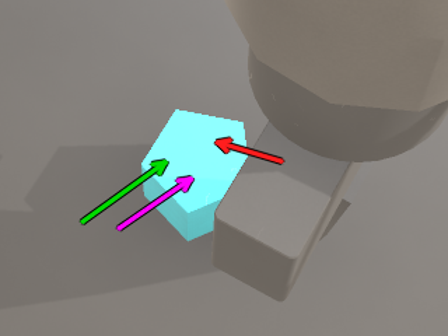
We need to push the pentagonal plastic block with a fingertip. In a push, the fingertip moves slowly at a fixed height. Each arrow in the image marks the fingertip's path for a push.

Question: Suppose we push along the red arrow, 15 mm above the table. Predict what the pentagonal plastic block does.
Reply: It slides, and turns counterclockwise by about 35° (seen from above).
